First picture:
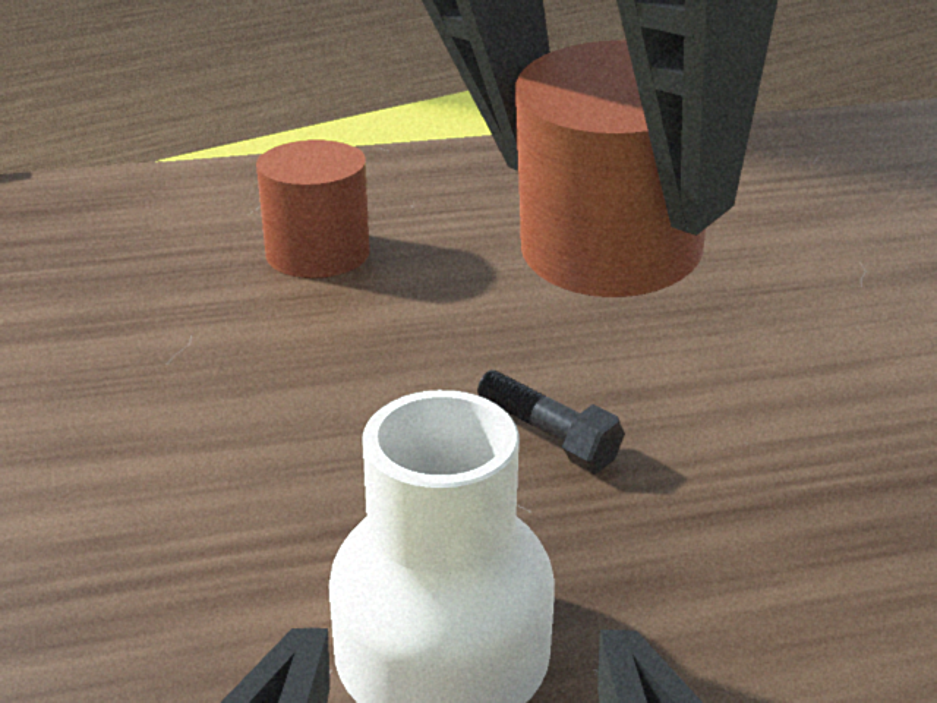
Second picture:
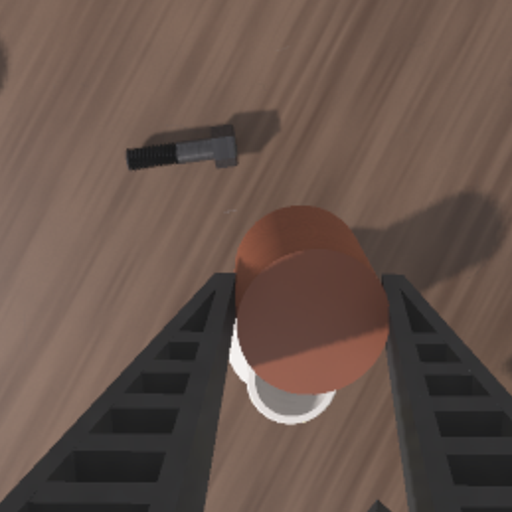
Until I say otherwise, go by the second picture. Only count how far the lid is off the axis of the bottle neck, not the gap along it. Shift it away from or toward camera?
Away

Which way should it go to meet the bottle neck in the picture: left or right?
Left

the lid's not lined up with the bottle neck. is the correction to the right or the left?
to the left

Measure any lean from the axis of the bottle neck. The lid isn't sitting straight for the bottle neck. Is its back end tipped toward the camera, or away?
Away

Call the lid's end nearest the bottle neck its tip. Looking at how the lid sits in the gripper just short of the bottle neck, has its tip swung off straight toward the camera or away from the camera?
Its tip has swung 7° toward the camera.
